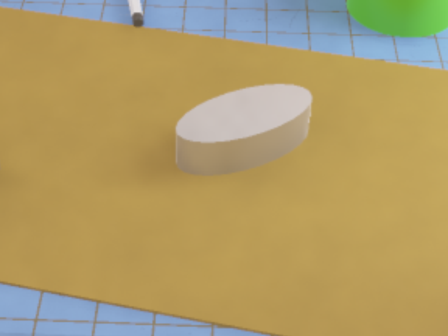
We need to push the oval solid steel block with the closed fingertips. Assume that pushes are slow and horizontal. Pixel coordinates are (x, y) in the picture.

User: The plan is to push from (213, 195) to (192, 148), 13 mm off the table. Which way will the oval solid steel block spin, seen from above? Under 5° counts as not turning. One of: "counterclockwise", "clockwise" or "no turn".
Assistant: clockwise
